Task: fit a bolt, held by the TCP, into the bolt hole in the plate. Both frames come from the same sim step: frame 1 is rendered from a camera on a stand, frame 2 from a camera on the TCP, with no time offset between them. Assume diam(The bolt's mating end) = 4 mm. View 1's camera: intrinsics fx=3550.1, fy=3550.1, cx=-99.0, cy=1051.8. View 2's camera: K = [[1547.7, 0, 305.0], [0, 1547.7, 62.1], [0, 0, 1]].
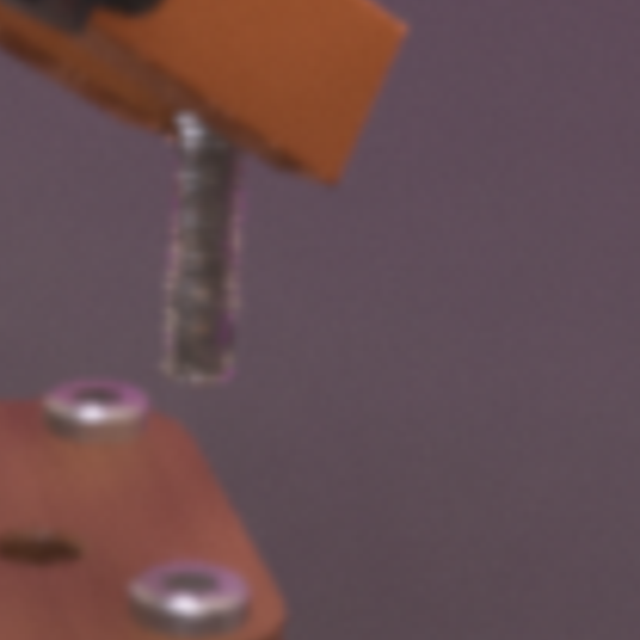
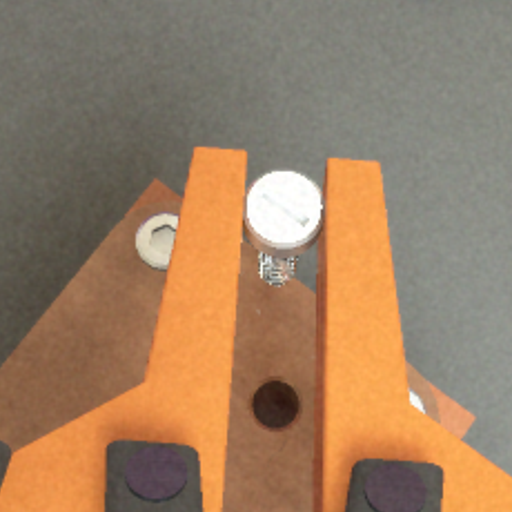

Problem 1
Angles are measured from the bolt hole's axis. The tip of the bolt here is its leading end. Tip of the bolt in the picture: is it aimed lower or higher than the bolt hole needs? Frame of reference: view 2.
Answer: lower
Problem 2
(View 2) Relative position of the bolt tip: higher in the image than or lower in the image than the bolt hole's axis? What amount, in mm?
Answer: 13.0 mm higher
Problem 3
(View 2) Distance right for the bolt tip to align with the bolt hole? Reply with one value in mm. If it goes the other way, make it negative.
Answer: 0.4
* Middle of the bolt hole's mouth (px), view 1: (37, 546)
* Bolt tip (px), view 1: (197, 374)
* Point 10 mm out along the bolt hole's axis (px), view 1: (43, 373)
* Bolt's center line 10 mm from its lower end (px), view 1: (208, 199)
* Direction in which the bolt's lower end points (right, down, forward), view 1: [-0.02, 0.89, 0.45]
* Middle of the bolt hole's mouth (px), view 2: (275, 403)
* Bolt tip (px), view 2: (276, 268)
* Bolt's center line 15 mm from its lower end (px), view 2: (281, 228)
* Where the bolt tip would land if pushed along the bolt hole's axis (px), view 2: (273, 282)
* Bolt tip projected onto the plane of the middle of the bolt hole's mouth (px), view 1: (191, 492)
